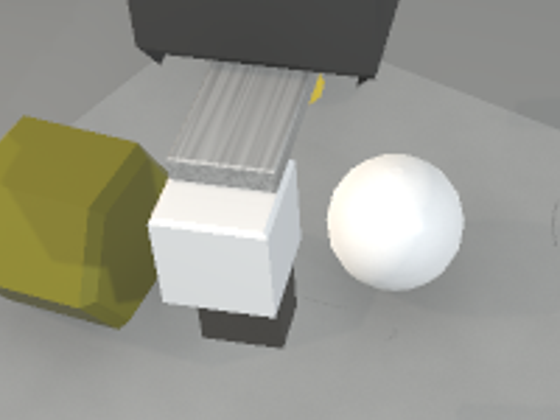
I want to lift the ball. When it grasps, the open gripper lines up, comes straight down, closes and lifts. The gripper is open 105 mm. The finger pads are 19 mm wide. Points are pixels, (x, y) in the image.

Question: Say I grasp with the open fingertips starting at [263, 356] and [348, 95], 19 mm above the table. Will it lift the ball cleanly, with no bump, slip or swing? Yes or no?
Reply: No
